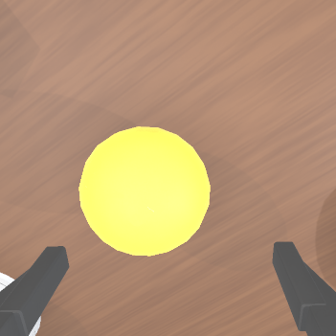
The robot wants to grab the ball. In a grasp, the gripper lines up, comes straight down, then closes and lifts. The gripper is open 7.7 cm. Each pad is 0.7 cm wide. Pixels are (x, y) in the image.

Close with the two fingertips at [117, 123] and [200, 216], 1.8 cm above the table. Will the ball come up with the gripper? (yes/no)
yes
